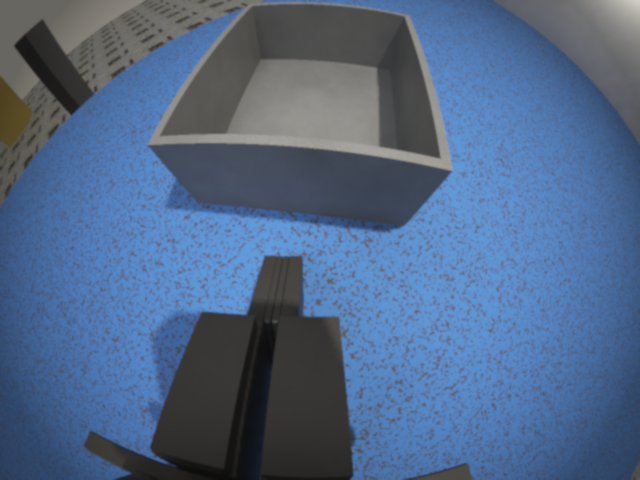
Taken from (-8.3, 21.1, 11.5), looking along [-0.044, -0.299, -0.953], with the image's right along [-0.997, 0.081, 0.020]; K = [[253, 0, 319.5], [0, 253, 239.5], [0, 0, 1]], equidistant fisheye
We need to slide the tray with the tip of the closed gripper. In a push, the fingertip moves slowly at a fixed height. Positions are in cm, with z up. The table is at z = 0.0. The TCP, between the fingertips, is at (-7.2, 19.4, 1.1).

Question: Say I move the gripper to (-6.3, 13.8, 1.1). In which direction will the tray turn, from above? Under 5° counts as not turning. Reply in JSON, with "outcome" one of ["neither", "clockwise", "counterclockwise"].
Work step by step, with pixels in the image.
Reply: The push goes from (285, 279) to (263, 165).
In the image, it goes mostly up.
The center of mass is at (313, 93). Projected to the push's height, it's at (313, 103).
The push's line passes left of the center of mass.
Pushing up, left of the center of mass, turns it clockwise.
Answer: {"outcome": "clockwise"}
